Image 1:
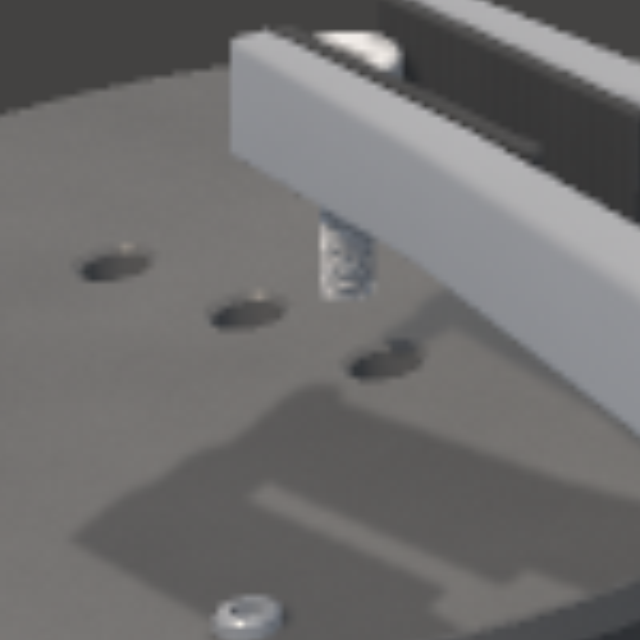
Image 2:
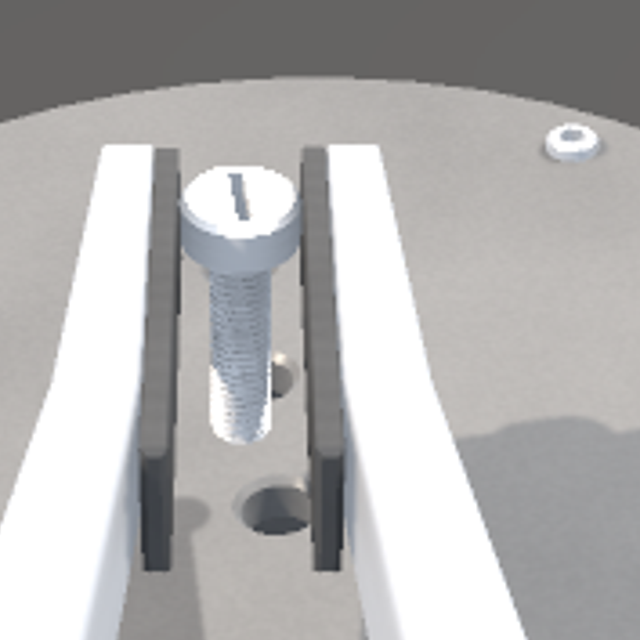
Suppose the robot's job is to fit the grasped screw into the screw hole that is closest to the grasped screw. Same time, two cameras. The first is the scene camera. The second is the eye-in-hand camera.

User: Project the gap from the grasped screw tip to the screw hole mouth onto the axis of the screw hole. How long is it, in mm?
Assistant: 7.6 mm
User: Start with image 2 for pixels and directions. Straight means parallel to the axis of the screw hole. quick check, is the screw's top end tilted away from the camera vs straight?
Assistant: no
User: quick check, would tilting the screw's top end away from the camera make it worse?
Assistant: no
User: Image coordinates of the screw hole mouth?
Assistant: (278, 504)
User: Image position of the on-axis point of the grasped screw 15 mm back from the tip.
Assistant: (240, 280)
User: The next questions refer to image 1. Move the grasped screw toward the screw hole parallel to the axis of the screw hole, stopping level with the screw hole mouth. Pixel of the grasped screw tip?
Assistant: (353, 367)
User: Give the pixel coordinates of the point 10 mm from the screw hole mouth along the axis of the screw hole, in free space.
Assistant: (375, 258)
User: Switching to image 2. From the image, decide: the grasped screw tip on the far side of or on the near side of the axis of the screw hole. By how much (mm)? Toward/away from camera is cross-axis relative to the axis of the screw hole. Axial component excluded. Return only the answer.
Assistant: 1.2 mm to the far side
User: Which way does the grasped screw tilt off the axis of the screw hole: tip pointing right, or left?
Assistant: Left
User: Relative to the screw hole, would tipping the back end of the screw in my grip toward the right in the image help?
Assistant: No
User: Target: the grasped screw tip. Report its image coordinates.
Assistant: (241, 425)
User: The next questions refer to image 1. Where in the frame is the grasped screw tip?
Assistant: (346, 289)
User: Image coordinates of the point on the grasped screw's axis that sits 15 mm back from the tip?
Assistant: (347, 135)
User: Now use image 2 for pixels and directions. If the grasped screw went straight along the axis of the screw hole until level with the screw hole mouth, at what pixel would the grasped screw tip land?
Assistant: (247, 497)
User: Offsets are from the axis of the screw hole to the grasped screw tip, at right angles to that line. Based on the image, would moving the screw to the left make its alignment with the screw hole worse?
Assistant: Yes
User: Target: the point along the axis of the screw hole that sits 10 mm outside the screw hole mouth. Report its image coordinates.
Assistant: (271, 408)
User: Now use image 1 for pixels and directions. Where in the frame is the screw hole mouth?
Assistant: (384, 360)
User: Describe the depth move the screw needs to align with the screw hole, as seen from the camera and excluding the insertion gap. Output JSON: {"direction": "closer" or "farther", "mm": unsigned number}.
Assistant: {"direction": "farther", "mm": 0.6}
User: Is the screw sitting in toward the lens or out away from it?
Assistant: in
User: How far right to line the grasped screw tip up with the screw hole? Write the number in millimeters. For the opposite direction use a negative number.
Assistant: 2.7
